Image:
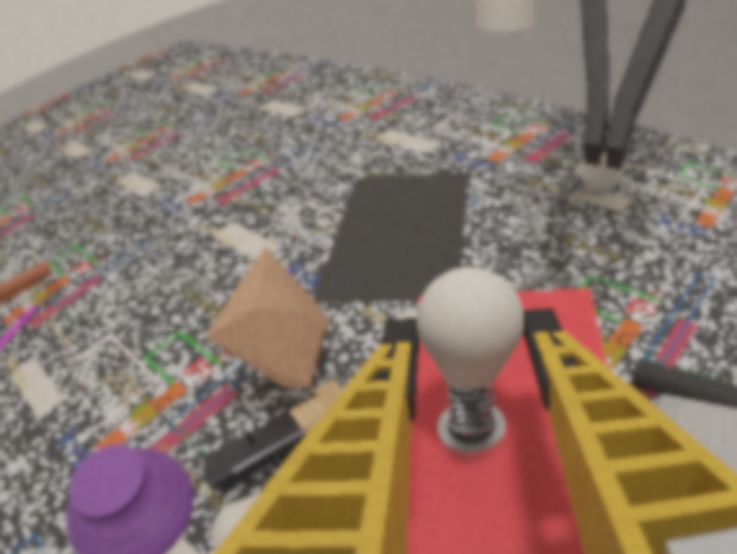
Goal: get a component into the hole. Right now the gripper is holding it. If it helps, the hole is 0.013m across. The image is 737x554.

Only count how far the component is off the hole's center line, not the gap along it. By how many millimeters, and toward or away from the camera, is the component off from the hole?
5.3 mm toward the camera.

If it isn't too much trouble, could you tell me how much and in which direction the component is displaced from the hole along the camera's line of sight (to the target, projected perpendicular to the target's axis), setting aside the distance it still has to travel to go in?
5.3 mm toward the camera

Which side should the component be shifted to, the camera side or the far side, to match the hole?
The far side, 5.3 mm.

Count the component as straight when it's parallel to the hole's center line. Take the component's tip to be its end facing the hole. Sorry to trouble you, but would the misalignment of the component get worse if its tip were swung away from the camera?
No

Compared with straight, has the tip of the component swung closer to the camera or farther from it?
closer

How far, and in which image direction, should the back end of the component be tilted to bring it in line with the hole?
5° to the left
